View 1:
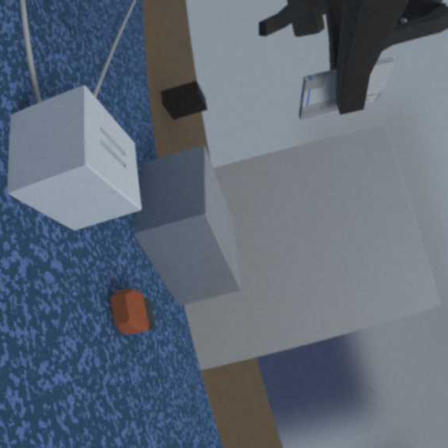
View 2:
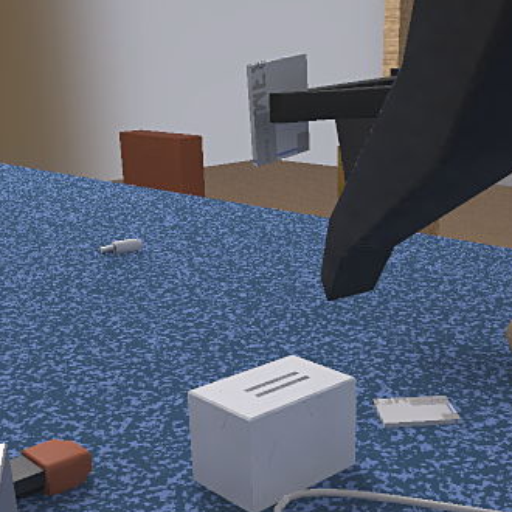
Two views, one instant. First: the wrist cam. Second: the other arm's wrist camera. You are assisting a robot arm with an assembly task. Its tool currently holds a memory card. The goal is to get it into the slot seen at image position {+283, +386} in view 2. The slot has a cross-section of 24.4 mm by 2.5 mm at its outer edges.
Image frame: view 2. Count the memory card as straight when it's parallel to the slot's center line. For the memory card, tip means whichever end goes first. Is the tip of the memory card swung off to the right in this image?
Yes.

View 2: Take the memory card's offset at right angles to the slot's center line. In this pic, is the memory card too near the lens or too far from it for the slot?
Too far

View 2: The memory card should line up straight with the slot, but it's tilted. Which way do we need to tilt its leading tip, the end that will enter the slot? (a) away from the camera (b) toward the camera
b
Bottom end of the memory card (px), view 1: (301, 99)
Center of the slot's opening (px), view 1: (113, 141)
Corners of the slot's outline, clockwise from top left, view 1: (99, 124), (124, 151), (125, 156), (99, 130)
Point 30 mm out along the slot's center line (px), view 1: (182, 119)
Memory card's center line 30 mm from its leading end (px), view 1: (380, 80)
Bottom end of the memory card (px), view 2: (282, 158)
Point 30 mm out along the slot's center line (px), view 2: (281, 303)
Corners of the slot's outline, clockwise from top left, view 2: (253, 395), (305, 375), (310, 377), (258, 397)
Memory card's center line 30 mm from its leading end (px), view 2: (277, 65)
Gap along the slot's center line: 75 mm
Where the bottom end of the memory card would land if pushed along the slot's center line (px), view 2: (286, 365)
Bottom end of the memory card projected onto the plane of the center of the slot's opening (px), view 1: (98, 157)

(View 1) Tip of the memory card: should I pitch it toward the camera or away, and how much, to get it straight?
Away, 10°

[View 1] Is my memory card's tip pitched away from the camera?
No.
